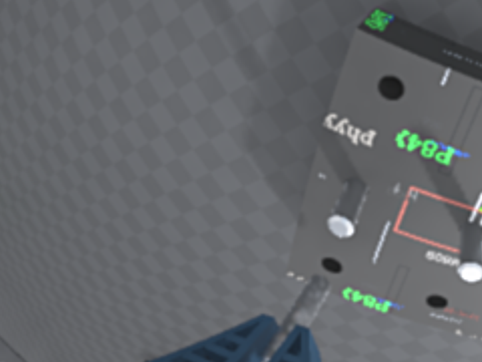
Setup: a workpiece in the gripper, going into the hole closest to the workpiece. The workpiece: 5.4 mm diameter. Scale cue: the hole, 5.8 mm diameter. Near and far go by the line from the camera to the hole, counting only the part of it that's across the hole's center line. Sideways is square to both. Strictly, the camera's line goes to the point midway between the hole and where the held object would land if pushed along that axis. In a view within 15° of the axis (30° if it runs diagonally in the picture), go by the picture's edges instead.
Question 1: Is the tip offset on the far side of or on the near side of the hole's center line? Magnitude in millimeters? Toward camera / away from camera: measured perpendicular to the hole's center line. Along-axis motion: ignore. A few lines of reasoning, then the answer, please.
Tip at [322, 280], hole at [331, 265]
Gap along the axis ≈ 7.8 mm
Pushed straight in, it lands at [329, 261]
Its miss has a component of 3.1 px to the near side
Scale that way ≈ 2.48 px/mm
Offset = 3.1 / 2.48 = 1.2 mm
Answer: 1.2 mm to the near side
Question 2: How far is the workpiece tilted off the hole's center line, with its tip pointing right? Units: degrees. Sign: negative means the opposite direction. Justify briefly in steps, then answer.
Tip at [322, 280]
10 mm back along its center line: [306, 307]
If it were straight, that would be at [311, 308]
The difference has a component of 6.0 px left
At about 4.54 px/mm, that's 6.0 / 4.54 = 1.3 mm
Its back end leans asin(1.3 / 10) = 7° that way, so its tip points right
Answer: 7
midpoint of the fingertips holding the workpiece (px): [291, 333]
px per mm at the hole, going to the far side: 2.5
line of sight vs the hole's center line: 47°
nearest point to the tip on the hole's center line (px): [324, 285]
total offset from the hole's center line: 1.5 mm
